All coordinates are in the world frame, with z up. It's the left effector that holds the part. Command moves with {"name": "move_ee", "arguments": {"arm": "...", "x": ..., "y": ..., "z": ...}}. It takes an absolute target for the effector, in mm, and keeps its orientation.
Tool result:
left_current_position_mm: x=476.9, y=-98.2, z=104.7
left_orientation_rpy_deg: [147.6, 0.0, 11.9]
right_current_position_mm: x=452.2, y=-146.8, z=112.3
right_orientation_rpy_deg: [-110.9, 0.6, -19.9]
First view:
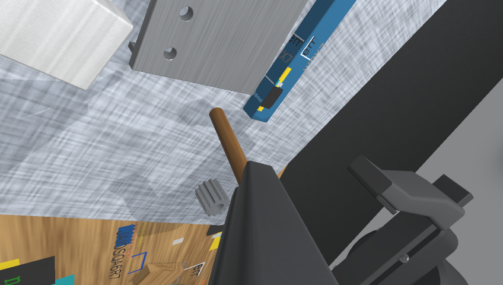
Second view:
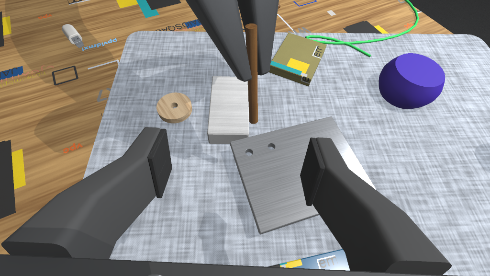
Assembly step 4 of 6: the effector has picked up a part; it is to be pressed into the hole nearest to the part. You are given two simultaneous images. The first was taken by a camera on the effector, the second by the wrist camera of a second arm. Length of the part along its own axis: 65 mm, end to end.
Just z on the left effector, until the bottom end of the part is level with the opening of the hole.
{"name": "move_ee", "arguments": {"arm": "left", "x": 476.9, "y": -98.2, "z": 57.3}}
